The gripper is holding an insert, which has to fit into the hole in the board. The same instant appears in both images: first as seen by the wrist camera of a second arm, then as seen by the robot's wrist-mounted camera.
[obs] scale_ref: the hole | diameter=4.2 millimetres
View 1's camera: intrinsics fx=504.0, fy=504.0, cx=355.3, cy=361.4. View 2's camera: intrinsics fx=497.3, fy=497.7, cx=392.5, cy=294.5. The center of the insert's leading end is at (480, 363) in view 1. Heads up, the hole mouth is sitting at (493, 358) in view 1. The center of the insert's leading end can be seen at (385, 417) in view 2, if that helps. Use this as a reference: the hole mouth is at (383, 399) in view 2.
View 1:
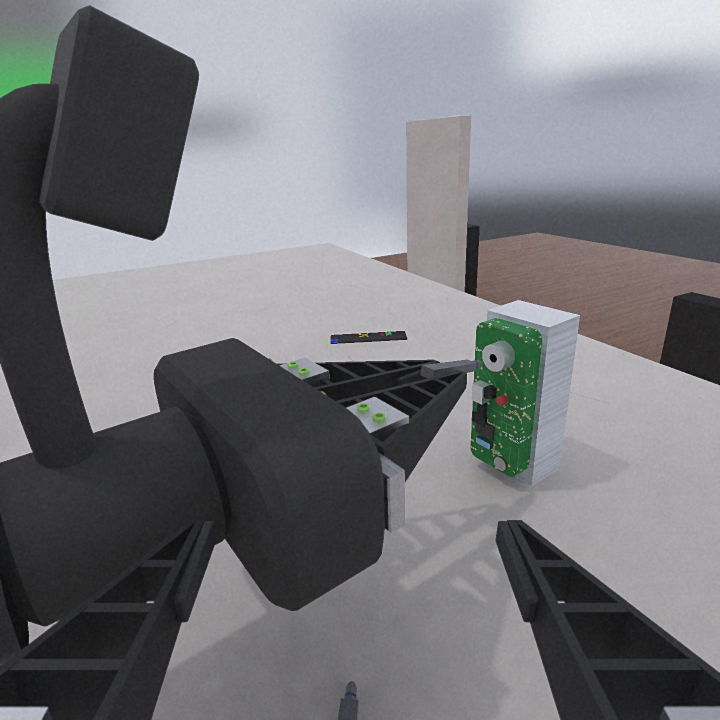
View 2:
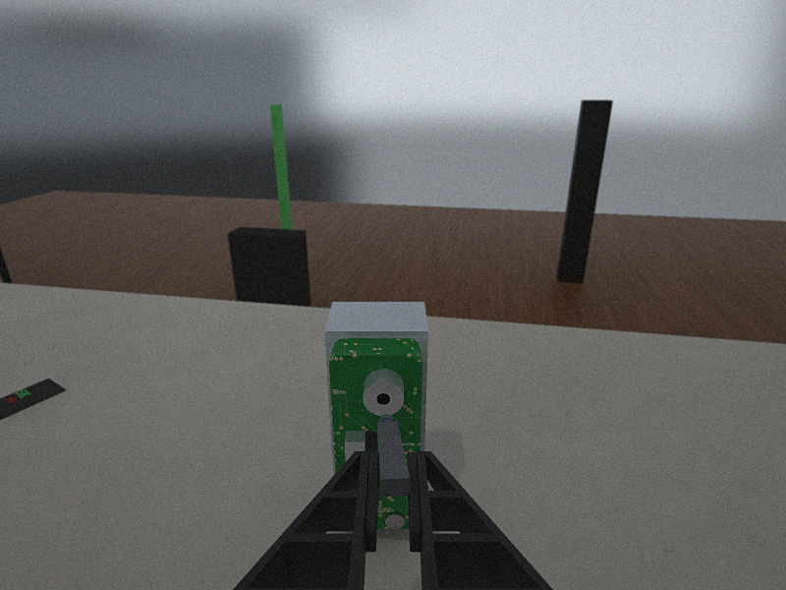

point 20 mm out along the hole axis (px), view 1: (462, 370)
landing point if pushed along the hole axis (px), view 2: (386, 397)
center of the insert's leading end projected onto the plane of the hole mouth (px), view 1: (494, 357)

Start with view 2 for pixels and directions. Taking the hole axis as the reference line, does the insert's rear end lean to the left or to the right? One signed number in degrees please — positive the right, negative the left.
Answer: 3.9
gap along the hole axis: 9.7 mm
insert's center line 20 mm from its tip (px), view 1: (451, 368)

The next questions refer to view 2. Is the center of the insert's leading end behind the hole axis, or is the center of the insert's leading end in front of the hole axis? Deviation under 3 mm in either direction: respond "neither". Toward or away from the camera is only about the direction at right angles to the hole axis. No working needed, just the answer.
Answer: neither
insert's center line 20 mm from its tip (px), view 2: (390, 452)

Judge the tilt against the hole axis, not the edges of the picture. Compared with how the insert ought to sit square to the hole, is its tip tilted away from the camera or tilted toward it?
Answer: Away from the camera
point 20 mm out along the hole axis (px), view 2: (382, 442)
